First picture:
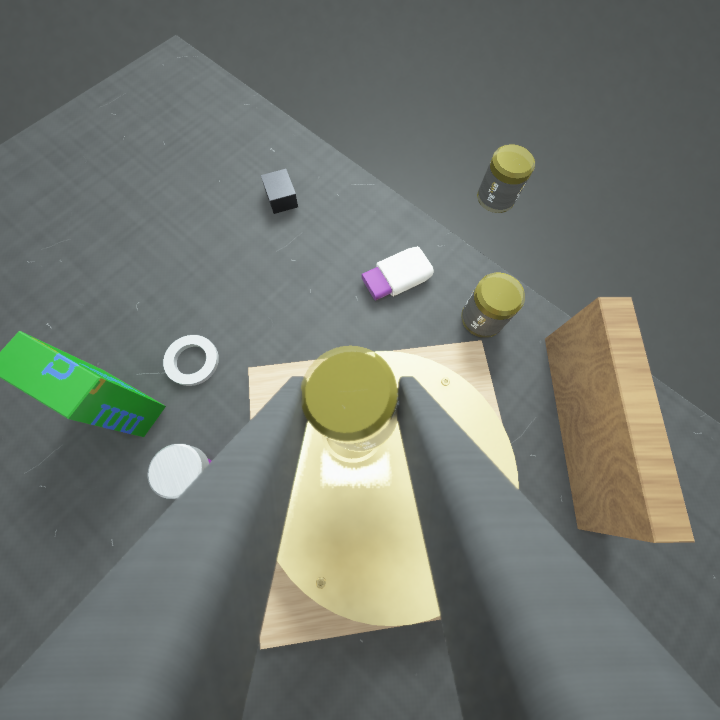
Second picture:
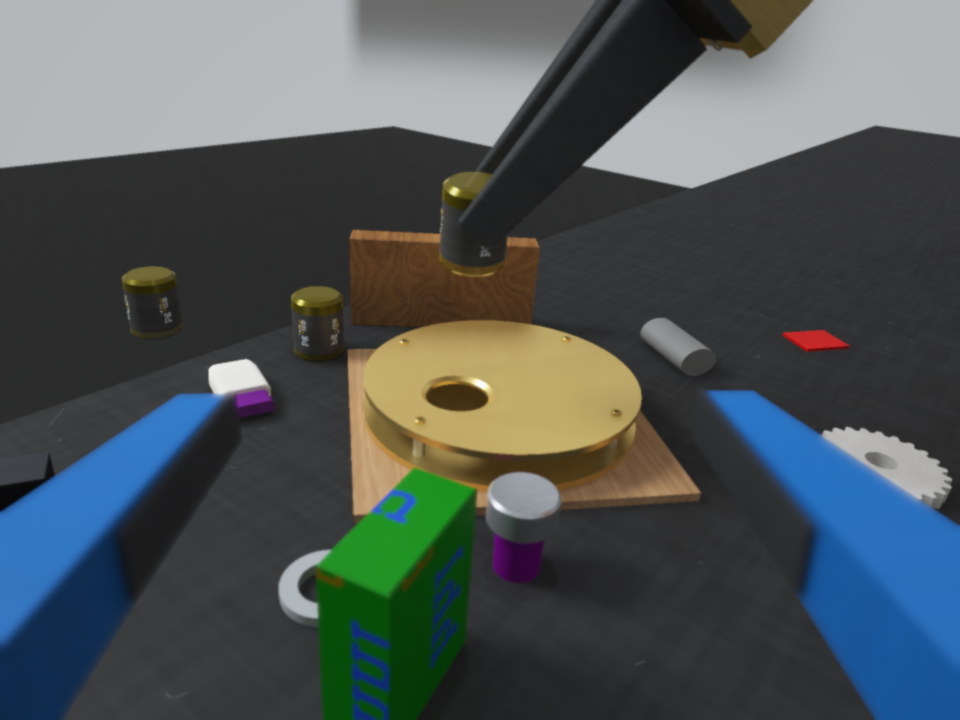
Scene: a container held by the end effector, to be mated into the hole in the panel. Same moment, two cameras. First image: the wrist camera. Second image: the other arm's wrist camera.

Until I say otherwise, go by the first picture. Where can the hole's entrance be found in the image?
(352, 430)
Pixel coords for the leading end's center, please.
(361, 413)
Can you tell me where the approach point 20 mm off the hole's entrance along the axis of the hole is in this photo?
(352, 423)
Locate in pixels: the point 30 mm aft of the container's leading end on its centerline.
(349, 394)
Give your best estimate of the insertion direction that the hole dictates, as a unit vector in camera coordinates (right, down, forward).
[-0.02, 0.31, 0.95]
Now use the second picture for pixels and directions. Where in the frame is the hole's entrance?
(457, 392)
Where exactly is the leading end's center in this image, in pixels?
(471, 263)
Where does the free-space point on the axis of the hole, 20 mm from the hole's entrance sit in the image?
(459, 352)
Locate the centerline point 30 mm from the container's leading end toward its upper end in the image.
(477, 194)
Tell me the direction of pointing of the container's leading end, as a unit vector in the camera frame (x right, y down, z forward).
[-0.07, 0.83, 0.56]
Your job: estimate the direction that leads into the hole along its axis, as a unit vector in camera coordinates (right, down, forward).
[-0.07, 0.89, 0.45]
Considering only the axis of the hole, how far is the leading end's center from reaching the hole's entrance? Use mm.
60 mm
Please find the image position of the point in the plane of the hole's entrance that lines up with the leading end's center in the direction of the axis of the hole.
(463, 389)
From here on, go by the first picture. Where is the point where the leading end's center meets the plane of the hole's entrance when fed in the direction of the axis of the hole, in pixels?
(358, 435)
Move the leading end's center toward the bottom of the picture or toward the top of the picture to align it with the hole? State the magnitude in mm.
up, 3 mm
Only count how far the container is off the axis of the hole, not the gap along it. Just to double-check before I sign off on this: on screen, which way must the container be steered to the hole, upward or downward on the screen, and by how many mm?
Upward, 3 mm
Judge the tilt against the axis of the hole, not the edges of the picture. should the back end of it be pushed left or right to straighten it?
right
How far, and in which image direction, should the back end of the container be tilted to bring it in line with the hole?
7° to the right
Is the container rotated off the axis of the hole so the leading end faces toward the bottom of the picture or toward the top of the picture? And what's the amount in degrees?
0°
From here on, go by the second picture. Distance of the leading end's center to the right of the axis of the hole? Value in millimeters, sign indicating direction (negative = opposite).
3
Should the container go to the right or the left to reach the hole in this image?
The left
